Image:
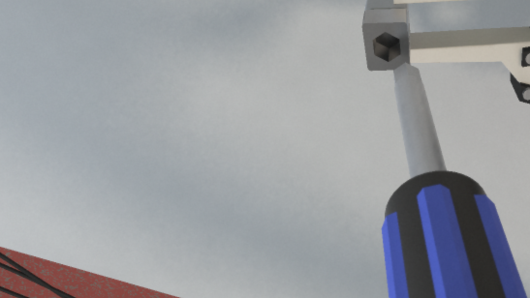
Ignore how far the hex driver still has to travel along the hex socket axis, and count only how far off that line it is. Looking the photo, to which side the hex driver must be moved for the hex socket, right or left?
Left
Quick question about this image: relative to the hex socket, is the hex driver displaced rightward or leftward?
It's displaced rightward.
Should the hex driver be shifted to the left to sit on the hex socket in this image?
Yes
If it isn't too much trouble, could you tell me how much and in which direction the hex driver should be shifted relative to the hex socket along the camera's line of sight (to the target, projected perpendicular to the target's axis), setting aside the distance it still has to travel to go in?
4 mm toward the camera
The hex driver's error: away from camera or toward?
Away from the camera.
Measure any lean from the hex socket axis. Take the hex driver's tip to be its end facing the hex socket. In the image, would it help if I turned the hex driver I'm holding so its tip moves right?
Yes
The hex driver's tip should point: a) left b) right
b
